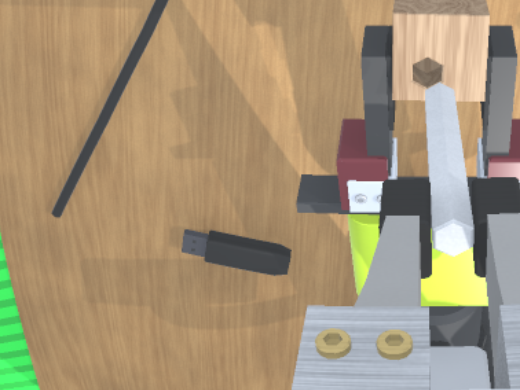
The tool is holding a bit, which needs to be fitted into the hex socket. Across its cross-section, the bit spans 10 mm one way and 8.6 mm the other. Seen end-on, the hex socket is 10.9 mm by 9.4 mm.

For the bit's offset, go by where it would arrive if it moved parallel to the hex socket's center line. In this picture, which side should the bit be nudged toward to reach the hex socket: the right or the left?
It should be nudged toward the left.
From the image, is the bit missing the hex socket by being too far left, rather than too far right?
No
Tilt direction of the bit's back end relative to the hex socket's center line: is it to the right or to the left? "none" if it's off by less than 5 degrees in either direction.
none
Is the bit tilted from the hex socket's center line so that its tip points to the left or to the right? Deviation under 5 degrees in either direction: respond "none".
none
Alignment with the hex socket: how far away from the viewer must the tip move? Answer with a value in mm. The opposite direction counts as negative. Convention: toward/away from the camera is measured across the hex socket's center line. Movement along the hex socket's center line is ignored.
-0.2
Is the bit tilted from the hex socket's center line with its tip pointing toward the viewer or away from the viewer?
away
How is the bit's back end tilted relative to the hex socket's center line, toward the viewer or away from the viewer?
toward
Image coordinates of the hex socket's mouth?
(427, 73)
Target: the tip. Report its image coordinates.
(439, 96)
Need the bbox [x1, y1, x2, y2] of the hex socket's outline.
[412, 58, 442, 87]
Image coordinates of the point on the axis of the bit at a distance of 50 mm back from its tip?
(447, 184)
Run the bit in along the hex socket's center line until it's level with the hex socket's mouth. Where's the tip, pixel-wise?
(438, 73)
